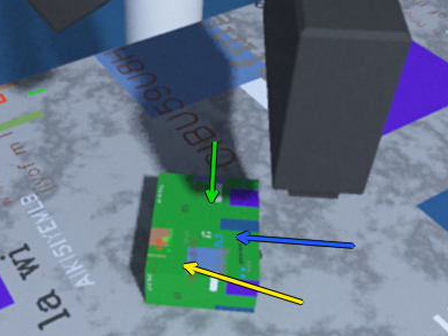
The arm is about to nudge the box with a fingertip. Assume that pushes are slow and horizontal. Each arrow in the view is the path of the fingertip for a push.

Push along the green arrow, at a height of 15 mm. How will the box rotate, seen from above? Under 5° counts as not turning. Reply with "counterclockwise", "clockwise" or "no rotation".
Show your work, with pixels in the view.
The push goes from [214, 142] to [211, 200].
In the view, it goes mostly down.
The center of mass is at [204, 239].
The push's line passes through the center of mass.
Pushing down, through the center of mass, slides it with almost no turn.
Answer: no rotation
